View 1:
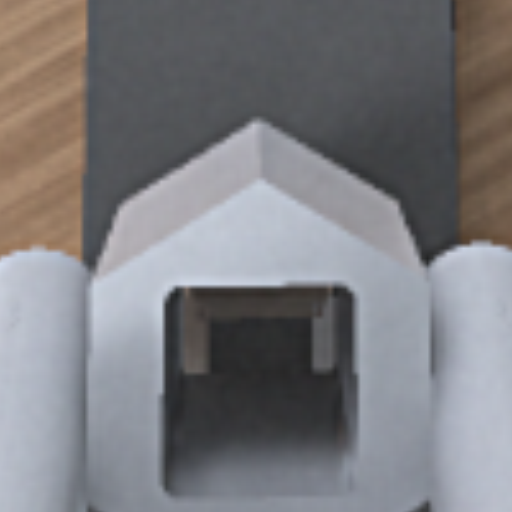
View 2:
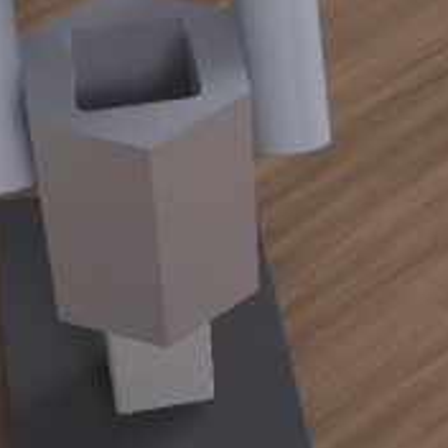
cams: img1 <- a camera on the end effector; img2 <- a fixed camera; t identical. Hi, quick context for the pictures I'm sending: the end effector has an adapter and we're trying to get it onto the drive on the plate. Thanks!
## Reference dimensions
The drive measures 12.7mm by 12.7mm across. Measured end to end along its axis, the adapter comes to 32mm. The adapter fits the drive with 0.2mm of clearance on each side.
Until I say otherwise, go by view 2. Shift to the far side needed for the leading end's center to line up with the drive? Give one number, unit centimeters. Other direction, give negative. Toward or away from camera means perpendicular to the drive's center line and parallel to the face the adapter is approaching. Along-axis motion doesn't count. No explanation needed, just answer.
0.7
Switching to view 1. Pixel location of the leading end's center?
[258, 287]
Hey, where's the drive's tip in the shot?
[259, 375]
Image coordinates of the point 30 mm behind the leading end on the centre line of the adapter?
[260, 383]
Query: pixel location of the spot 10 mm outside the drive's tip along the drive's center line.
[259, 409]
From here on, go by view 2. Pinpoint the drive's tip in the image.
[145, 224]
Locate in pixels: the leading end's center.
[152, 264]
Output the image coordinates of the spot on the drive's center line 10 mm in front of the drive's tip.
[139, 165]
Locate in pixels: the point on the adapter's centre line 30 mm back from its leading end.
[134, 75]
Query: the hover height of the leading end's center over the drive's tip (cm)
0.0 cm
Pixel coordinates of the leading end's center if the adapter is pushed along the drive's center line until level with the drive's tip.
[152, 265]
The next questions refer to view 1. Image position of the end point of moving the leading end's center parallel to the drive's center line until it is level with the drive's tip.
[258, 287]
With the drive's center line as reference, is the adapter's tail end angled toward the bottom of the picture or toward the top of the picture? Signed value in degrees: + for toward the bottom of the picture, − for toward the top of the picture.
0
